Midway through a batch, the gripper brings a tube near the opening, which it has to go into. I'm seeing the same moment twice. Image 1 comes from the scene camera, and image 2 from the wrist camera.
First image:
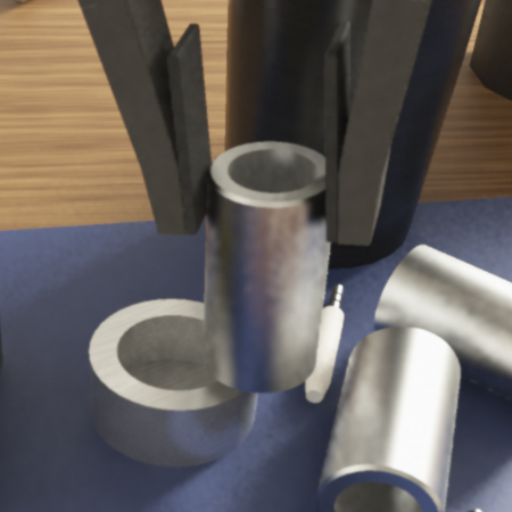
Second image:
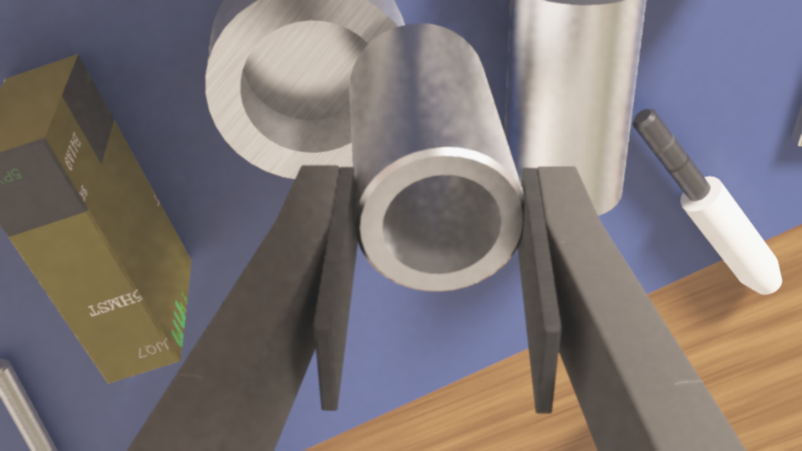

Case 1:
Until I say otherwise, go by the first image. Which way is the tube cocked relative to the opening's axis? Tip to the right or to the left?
Right
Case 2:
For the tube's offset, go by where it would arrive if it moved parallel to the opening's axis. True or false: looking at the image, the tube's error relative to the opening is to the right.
True
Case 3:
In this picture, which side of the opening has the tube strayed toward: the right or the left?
It has strayed toward the right.
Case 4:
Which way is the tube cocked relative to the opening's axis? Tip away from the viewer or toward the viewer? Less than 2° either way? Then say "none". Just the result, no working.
none
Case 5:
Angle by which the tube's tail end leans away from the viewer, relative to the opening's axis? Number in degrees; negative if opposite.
1
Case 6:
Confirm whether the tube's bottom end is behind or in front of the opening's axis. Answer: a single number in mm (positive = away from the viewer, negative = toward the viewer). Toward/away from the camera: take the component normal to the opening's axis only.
-3.3
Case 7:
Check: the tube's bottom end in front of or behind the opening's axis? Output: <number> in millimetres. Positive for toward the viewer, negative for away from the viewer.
3.3
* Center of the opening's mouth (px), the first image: (175, 351)
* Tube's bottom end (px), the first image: (259, 356)
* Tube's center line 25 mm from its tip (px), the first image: (265, 272)
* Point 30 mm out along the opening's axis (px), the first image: (181, 253)
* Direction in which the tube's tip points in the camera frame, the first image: [0.04, 0.75, 0.66]
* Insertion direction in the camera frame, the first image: [-0.01, 0.74, 0.68]
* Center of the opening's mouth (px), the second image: (313, 89)
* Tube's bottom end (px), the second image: (417, 87)
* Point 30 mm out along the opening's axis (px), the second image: (320, 161)
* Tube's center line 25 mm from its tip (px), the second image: (427, 146)
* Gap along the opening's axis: 3.6 mm
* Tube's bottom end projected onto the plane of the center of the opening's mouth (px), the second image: (415, 80)
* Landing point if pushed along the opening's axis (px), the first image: (258, 367)
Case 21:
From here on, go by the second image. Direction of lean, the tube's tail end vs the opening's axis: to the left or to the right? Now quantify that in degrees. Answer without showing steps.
3° left
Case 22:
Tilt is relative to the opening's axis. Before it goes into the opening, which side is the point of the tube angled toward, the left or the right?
It's angled toward the right.
